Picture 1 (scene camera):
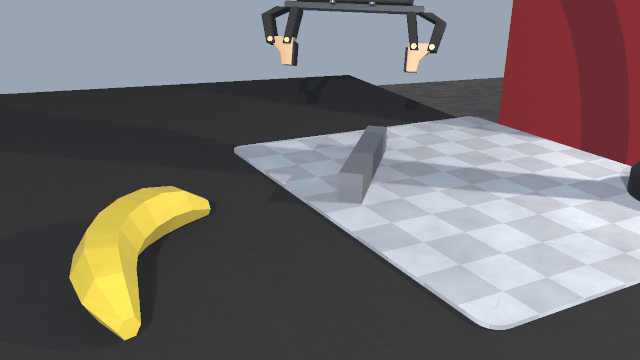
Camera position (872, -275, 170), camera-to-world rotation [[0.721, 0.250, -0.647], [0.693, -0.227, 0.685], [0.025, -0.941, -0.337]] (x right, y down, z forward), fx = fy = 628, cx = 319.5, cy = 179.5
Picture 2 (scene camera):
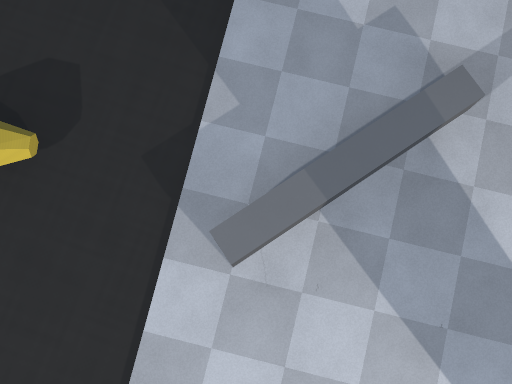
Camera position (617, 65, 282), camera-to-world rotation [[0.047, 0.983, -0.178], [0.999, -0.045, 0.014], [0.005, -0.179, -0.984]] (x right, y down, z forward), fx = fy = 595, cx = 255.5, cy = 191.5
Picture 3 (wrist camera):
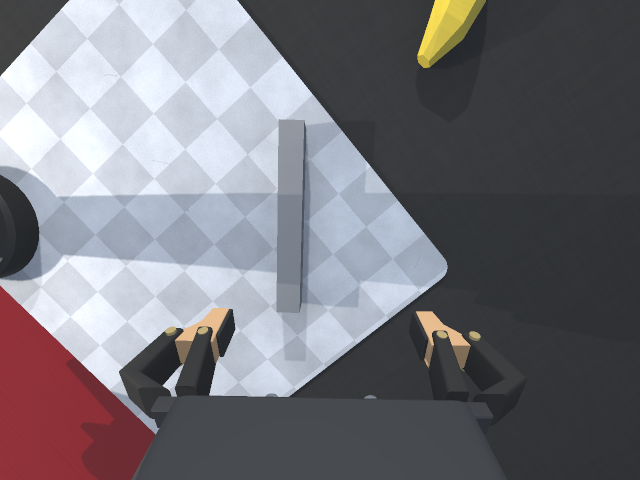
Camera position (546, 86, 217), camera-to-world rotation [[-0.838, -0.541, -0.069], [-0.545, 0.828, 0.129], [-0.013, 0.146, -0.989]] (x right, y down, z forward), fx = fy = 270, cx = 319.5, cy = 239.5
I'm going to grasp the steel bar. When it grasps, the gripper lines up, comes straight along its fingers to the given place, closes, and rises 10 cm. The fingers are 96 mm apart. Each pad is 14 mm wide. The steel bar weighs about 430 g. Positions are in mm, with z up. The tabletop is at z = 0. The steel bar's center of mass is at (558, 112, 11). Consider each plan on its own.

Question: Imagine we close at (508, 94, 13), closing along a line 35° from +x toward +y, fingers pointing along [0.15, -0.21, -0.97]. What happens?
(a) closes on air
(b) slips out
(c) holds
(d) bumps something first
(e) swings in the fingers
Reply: d

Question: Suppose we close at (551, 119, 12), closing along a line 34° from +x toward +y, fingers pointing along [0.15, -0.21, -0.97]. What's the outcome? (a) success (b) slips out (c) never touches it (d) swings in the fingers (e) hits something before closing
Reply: a

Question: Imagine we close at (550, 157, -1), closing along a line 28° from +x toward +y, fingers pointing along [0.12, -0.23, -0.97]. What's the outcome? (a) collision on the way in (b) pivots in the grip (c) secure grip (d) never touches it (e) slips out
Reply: a

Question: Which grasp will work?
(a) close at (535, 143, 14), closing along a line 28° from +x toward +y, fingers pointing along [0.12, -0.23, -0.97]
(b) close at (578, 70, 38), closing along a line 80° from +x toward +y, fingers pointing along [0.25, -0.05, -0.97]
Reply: (a)

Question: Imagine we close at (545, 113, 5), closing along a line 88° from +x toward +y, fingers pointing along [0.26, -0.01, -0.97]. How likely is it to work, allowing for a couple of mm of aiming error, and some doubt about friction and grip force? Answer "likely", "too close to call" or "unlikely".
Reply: too close to call
